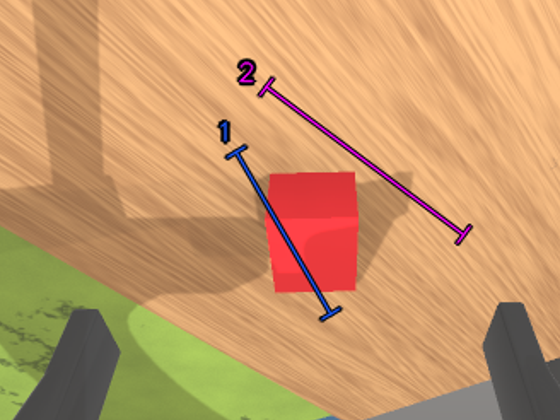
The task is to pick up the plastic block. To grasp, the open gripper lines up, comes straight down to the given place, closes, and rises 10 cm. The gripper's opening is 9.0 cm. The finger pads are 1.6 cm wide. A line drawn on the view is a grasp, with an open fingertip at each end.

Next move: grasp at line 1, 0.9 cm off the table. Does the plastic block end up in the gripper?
Yes.
